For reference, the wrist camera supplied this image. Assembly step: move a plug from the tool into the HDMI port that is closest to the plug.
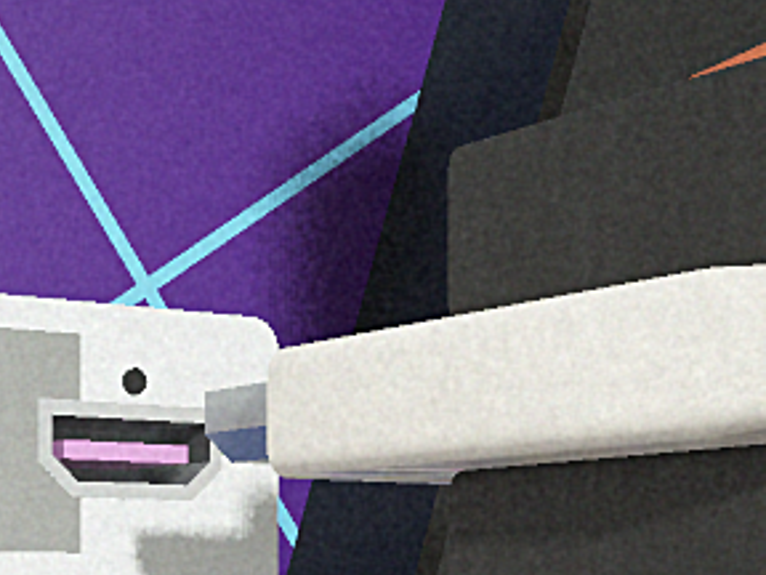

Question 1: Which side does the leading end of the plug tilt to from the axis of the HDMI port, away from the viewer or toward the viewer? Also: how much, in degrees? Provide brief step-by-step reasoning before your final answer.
If it were straight, the plug would be seen about 40° from end-on
It's seen about 39° from end-on
Its tail end leans 40 - 39 = 1° toward the viewer, so its leading end points away from the viewer
So: 1° away
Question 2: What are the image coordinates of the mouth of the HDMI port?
(132, 451)
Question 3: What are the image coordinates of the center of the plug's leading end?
(288, 431)
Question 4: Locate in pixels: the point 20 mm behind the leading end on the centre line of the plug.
(513, 403)
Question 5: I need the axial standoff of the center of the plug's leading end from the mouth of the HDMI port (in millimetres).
18.0
